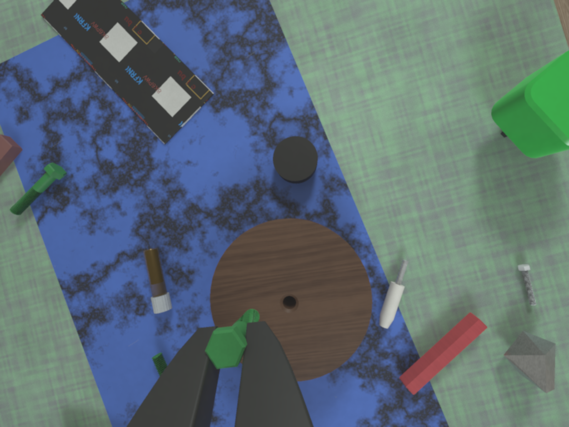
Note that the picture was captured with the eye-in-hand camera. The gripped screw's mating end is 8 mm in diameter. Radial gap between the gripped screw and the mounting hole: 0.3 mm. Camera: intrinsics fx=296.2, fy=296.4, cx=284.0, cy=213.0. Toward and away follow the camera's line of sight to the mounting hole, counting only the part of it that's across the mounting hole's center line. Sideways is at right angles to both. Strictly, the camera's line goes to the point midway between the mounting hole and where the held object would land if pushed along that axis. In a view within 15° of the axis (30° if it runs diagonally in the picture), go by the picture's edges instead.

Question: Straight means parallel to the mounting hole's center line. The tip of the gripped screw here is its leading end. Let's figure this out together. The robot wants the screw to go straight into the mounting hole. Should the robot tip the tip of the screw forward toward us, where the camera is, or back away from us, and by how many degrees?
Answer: Forward toward us, 6 degrees.

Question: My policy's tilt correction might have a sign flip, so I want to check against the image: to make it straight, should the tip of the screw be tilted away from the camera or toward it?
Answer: The tip should be tilted toward the camera.

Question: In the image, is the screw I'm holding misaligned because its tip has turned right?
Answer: Yes

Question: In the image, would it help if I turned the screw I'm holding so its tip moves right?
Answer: No

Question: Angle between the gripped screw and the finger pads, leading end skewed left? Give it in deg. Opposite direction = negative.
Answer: 1

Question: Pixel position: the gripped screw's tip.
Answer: x=252, y=316

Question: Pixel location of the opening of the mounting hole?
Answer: x=289, y=303

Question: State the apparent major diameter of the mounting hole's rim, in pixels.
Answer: 14 px

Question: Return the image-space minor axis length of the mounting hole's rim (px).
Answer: 13 px

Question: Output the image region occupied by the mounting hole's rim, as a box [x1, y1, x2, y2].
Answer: [282, 296, 295, 310]

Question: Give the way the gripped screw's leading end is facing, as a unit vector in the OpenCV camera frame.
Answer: [0.08, 0.12, 0.99]

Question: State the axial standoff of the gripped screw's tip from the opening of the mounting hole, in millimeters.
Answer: 39 mm

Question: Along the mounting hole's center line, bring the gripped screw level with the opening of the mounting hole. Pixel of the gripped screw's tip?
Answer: x=263, y=296

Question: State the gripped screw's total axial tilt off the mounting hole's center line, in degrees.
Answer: 6°
